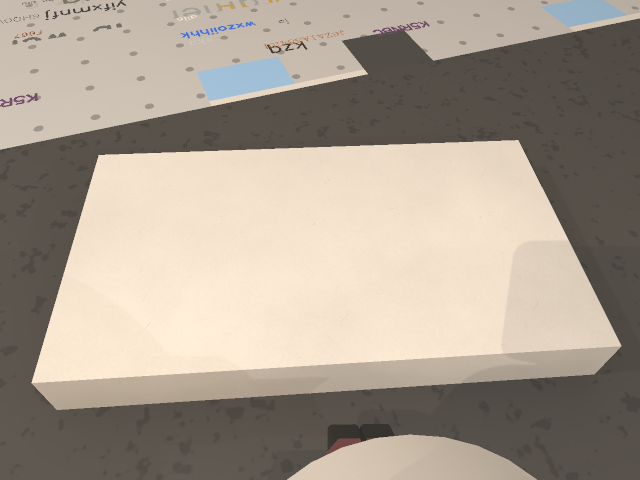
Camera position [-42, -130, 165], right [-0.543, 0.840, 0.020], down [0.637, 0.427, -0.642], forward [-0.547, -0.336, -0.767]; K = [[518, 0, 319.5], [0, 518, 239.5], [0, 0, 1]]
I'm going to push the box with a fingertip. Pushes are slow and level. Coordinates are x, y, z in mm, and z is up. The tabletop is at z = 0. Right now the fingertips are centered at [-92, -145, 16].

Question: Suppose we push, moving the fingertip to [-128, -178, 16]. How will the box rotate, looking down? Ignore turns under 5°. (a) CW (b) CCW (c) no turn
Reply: c
